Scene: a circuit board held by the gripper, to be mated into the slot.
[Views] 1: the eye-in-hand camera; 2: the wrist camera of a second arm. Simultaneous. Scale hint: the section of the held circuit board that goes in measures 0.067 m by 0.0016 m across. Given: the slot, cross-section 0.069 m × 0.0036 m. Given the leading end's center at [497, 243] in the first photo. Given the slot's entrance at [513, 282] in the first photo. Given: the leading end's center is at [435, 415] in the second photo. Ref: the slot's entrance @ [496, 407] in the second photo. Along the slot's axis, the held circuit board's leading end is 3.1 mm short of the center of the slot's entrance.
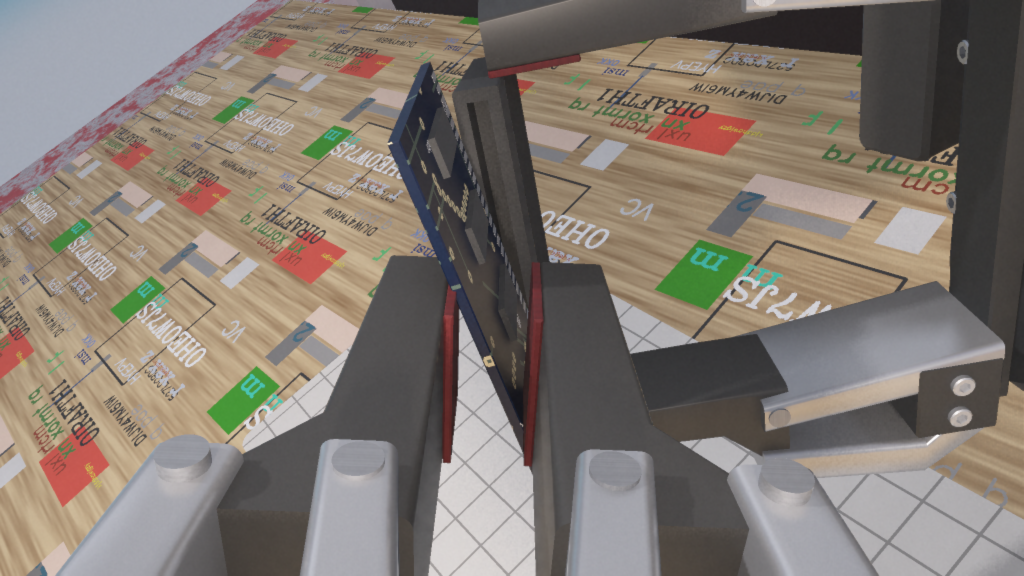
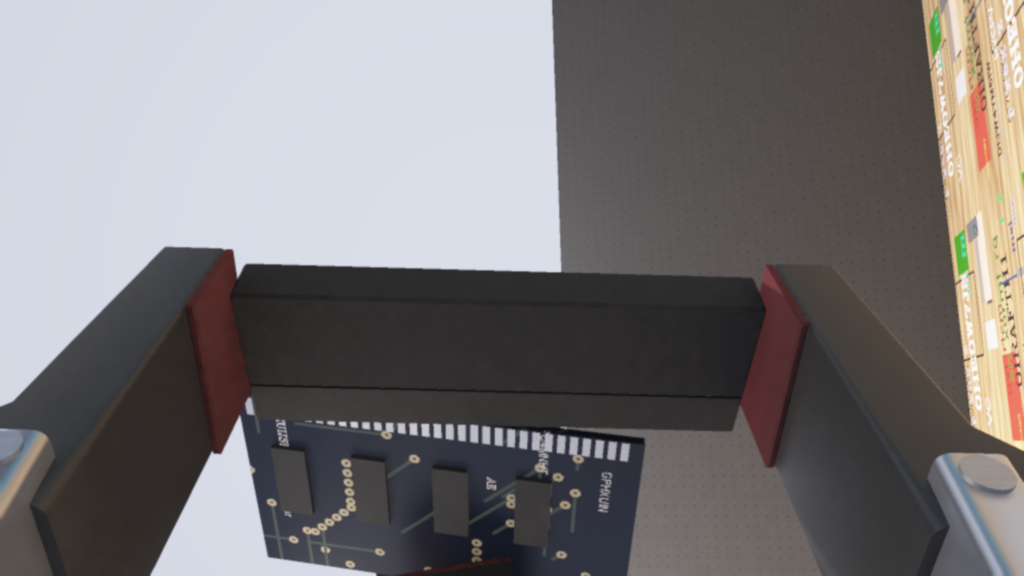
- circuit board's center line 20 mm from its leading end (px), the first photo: [494, 298]
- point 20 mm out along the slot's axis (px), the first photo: [501, 340]
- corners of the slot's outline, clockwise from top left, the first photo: [466, 103], [487, 100], [552, 428], [534, 429]
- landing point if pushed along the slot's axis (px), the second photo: [434, 401]
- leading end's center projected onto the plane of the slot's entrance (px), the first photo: [499, 235]
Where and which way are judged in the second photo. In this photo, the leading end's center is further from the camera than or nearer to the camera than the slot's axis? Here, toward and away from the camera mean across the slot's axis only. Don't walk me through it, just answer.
further
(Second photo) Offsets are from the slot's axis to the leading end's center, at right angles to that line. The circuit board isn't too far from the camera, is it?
Yes, it is.
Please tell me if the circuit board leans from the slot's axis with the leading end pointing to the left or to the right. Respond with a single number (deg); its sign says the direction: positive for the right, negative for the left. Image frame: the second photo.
-0.3
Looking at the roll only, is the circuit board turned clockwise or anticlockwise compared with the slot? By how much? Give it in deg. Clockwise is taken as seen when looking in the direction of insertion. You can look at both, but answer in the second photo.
anticlockwise, 9.0°
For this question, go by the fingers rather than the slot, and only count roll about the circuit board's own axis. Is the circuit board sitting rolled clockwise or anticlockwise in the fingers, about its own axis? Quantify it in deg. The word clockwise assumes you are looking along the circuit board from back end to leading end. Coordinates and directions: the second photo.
anticlockwise, 22.1°
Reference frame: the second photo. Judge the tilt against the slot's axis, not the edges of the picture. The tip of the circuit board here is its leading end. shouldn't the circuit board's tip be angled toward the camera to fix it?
yes
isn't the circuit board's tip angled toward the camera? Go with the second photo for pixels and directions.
no
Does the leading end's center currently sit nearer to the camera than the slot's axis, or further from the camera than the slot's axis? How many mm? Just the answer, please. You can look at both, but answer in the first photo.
nearer, 8.7 mm
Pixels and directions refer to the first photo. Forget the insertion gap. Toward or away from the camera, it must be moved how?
Away from the camera
